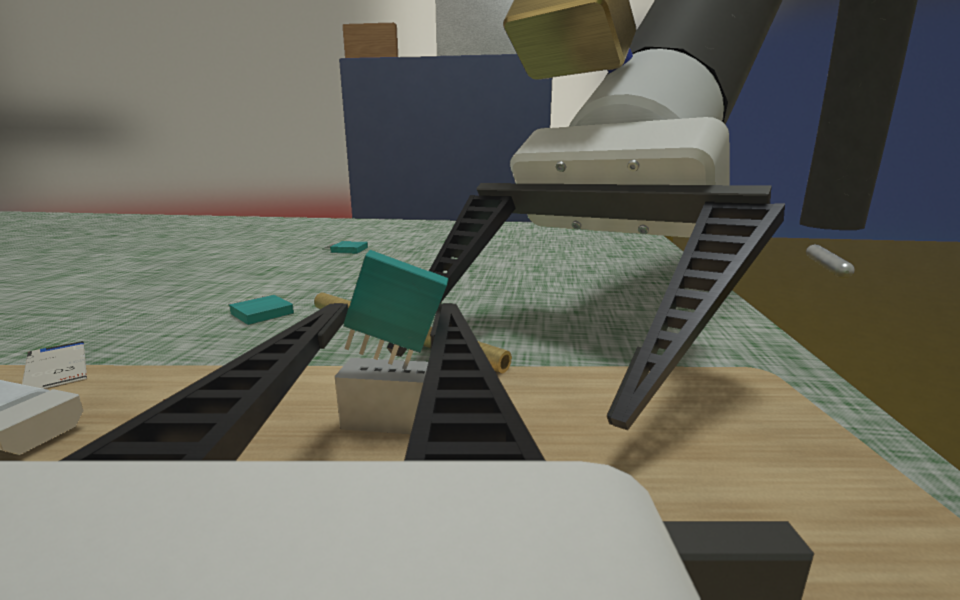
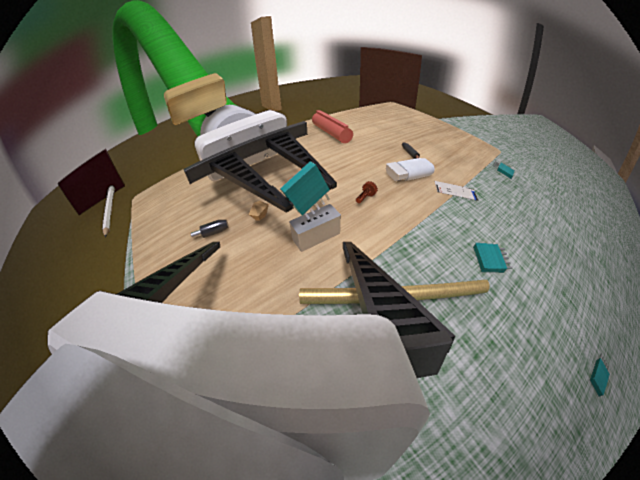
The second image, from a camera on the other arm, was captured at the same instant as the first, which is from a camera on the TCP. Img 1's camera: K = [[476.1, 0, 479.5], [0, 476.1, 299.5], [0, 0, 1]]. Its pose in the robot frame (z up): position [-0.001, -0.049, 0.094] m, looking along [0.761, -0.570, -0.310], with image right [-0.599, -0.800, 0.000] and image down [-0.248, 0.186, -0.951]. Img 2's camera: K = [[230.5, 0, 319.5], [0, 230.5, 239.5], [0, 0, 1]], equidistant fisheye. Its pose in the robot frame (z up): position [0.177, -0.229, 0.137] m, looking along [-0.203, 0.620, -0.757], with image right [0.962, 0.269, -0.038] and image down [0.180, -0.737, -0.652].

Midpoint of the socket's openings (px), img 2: [315, 218]
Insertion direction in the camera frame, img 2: [0.04, 0.65, 0.76]
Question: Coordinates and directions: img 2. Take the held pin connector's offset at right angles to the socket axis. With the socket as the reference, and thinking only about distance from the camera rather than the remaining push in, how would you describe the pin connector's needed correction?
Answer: Closer to the camera
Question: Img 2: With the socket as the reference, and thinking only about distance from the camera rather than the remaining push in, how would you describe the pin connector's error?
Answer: Further from the camera than the target
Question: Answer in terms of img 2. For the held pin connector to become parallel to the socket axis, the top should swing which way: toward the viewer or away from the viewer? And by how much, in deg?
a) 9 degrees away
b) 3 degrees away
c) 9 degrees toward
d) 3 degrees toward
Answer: a
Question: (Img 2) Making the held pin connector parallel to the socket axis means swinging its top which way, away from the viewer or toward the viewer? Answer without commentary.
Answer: Away
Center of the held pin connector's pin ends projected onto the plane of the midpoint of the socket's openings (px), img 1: [376, 372]
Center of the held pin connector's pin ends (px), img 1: [375, 358]
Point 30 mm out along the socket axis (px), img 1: [386, 286]
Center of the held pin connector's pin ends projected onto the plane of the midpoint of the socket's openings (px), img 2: [319, 213]
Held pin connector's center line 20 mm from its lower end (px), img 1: [393, 308]
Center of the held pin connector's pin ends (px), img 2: [318, 208]
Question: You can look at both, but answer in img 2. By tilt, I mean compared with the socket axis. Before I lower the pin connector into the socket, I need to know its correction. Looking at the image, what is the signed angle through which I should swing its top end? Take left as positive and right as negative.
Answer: -20°
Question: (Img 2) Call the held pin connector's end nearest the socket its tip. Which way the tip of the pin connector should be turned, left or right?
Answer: It should be turned to the left.
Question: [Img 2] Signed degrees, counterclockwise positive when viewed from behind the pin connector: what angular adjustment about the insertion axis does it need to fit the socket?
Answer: -7
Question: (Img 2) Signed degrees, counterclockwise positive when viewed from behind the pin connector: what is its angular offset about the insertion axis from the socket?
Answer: +7
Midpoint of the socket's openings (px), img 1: [392, 369]
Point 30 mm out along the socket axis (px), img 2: [312, 184]
